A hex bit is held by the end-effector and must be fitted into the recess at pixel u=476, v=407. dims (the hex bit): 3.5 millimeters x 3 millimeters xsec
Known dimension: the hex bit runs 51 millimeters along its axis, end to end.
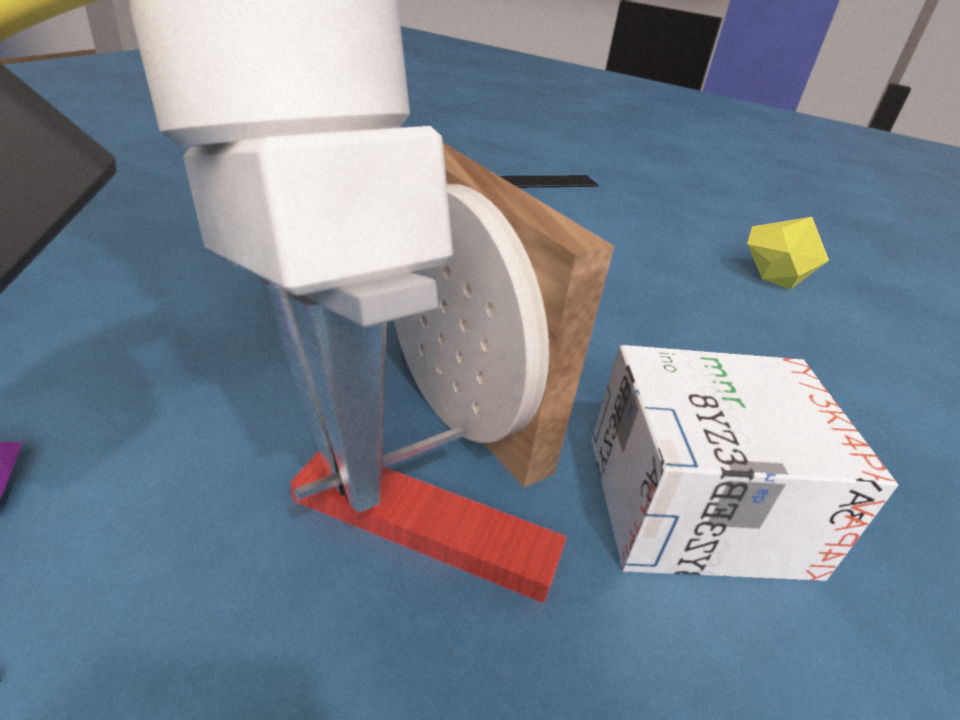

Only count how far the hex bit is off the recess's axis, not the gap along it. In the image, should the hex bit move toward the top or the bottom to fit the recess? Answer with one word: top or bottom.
top

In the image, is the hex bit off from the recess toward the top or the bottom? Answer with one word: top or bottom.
bottom

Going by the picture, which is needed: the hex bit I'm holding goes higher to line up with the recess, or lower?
higher

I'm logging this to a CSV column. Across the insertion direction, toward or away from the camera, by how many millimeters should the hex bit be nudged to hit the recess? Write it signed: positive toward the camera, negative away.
-1.7

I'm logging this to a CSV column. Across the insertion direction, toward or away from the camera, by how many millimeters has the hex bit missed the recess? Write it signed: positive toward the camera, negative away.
1.7
